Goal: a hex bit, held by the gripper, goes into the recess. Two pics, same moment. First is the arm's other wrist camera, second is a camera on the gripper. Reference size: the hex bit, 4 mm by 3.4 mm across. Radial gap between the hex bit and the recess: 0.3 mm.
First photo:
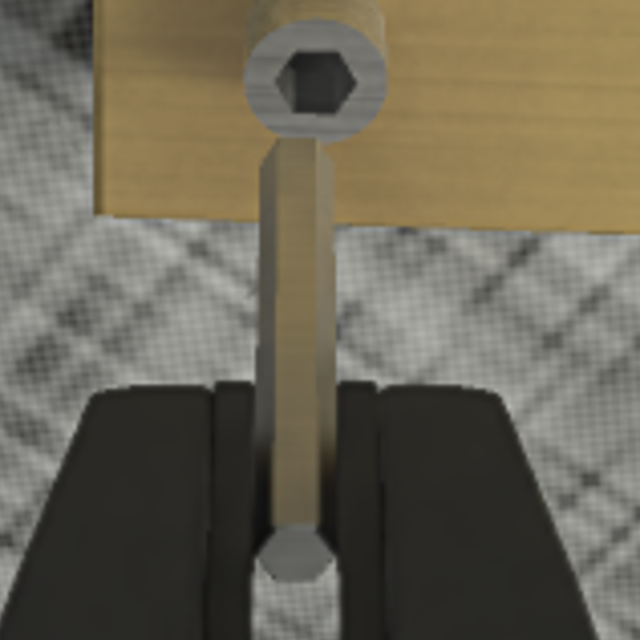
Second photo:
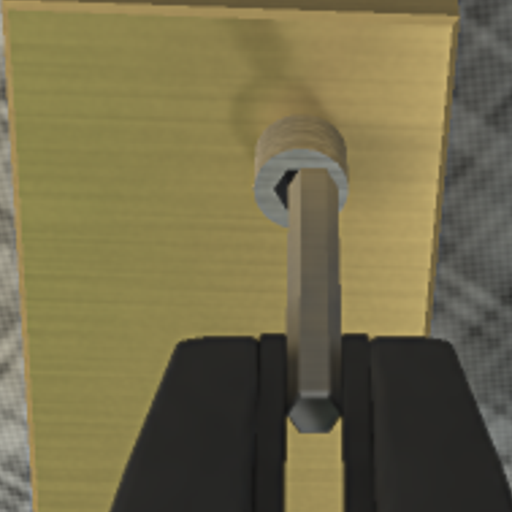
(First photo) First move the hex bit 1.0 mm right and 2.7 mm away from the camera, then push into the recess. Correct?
No. That move goes the wrong way. Tilt the hex bit's rear end 3° towards the camera, pivoting on its leading end. Roll it 2° clockwise, as seen from its rear end. Move the hex bit 1.0 mm right and 2.7 mm towards the camera. Then slide it straight in.
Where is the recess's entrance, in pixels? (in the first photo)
[315, 82]
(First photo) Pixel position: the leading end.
[297, 161]
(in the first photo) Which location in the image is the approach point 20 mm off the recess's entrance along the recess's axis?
[318, 288]
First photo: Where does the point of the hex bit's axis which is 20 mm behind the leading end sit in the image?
[296, 394]
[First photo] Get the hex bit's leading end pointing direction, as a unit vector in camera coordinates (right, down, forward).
[0.00, -0.62, 0.78]
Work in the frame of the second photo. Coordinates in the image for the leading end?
[313, 185]
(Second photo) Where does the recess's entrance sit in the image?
[301, 189]
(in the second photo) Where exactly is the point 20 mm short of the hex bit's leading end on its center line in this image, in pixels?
[313, 320]
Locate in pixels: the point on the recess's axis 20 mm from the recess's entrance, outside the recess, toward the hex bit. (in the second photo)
[299, 331]
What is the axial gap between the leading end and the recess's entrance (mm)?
3.7
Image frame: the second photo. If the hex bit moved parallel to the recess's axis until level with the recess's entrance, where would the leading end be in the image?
[313, 161]
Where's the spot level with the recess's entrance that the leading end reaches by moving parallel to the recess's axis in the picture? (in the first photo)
[297, 126]
